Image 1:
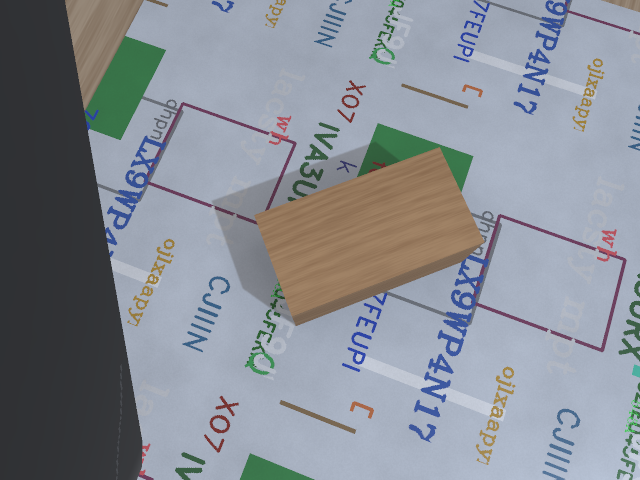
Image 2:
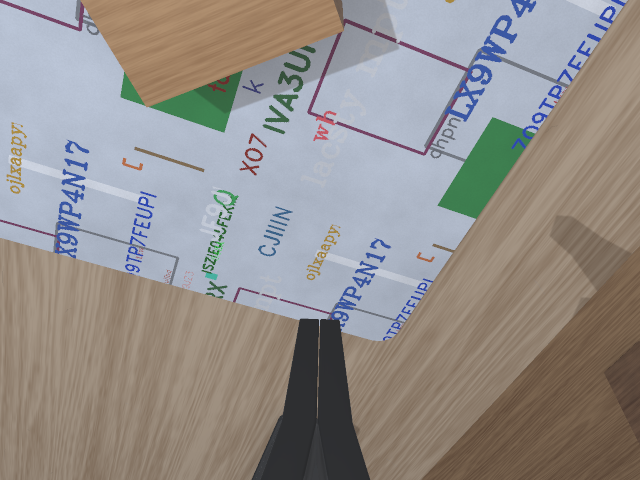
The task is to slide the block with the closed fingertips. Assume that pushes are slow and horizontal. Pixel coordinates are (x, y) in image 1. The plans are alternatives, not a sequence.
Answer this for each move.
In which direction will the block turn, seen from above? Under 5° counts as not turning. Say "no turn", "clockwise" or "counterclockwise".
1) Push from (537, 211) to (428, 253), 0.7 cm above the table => clockwise
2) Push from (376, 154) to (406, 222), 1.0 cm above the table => clockwise
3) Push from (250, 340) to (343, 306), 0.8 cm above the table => counterclockwise
